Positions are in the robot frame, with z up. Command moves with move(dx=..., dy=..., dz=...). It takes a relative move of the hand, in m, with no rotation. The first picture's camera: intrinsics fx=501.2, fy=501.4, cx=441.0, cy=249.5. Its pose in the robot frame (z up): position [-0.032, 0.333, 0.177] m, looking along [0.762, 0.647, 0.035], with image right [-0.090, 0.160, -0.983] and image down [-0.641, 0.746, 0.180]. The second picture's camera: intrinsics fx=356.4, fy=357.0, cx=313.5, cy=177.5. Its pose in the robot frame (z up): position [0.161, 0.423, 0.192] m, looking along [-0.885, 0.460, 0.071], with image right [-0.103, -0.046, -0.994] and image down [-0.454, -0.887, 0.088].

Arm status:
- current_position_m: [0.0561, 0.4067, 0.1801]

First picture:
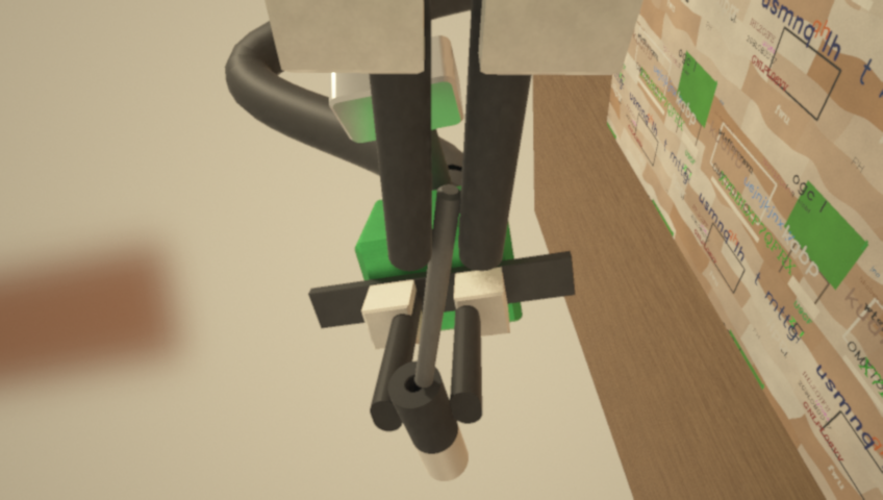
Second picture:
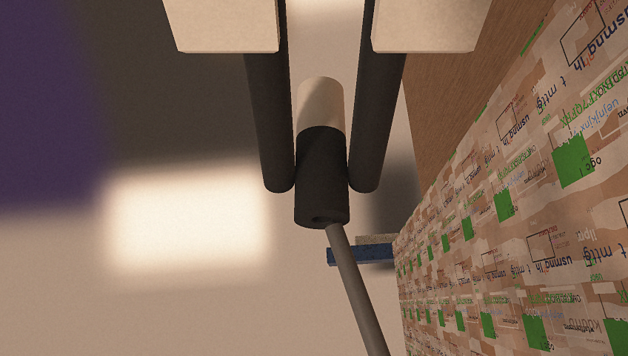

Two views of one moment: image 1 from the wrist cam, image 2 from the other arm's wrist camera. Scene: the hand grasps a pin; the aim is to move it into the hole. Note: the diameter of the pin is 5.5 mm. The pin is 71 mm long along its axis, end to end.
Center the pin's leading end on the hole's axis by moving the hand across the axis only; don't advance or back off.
move(dx=0.0007, dy=0.0001, dz=0.0031)
